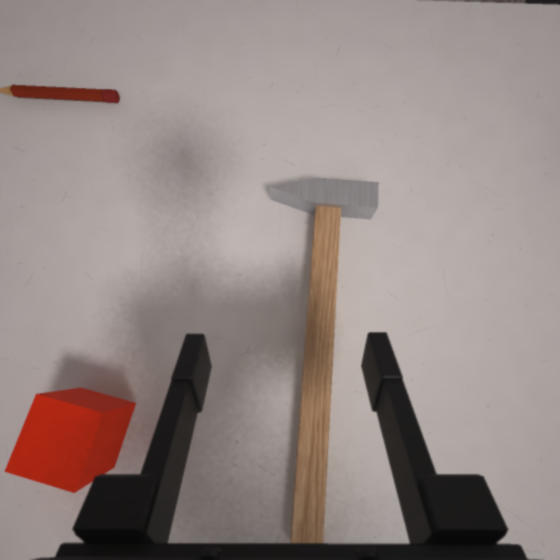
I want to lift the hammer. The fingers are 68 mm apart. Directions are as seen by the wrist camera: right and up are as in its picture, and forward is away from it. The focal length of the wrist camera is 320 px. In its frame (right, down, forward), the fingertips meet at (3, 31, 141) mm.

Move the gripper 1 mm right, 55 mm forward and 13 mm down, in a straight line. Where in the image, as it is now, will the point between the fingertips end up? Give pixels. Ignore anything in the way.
(286, 352)

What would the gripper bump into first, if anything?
Nothing

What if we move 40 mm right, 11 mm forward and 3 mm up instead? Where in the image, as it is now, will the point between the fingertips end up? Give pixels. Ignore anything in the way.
(369, 339)

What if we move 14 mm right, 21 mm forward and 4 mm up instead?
(313, 333)
